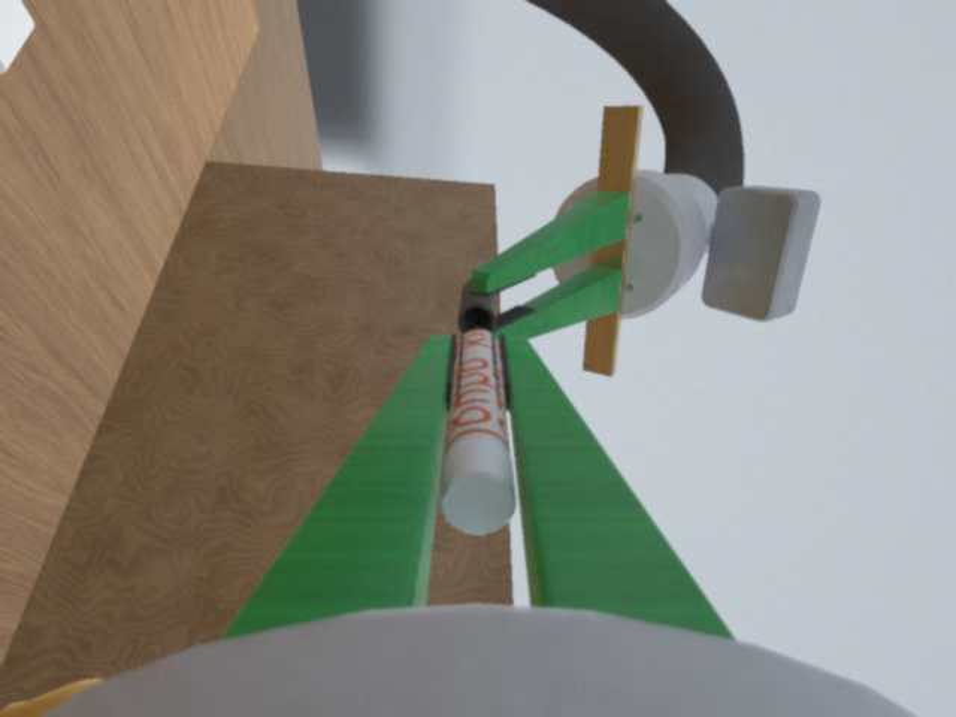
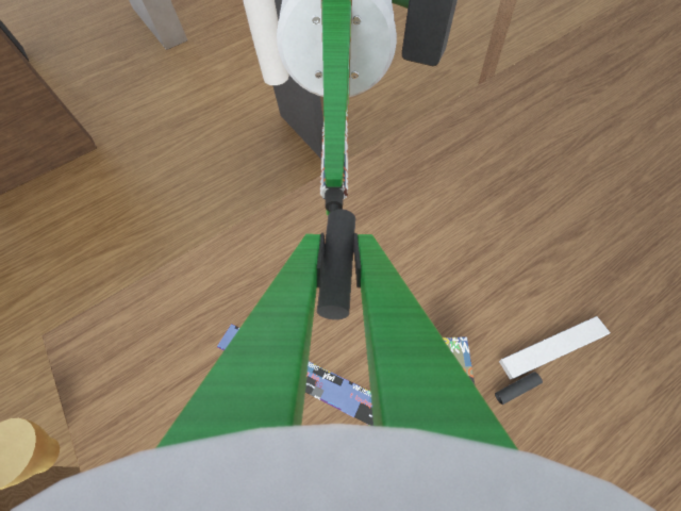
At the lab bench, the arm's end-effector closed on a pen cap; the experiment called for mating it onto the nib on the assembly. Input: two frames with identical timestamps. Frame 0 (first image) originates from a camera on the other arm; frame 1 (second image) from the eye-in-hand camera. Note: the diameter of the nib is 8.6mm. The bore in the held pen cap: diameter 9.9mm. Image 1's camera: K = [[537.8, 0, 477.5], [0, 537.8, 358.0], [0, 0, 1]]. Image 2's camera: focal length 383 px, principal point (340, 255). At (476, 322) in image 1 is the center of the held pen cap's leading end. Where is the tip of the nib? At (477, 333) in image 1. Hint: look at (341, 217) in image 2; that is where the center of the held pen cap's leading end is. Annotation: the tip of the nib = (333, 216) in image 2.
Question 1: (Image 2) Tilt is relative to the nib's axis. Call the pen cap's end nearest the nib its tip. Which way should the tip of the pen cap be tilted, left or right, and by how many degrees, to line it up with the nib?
Left, 4 degrees
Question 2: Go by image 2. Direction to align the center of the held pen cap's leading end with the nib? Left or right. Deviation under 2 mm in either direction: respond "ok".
left
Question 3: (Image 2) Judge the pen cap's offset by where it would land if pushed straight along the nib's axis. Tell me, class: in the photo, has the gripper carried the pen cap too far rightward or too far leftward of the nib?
It has carried it too far rightward.
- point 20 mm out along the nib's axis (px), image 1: (477, 314)
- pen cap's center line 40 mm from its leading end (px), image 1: (477, 295)
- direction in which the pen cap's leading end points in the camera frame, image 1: [0.00, 0.32, -0.95]
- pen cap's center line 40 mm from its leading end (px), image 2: (334, 301)
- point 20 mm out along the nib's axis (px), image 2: (333, 254)
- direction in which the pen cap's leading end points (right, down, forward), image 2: [0.07, -0.83, 0.55]
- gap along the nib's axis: 0.6 mm
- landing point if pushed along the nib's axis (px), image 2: (341, 216)
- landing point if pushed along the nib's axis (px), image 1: (476, 323)
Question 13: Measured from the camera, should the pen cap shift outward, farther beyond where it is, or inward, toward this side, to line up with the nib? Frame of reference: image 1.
Outward
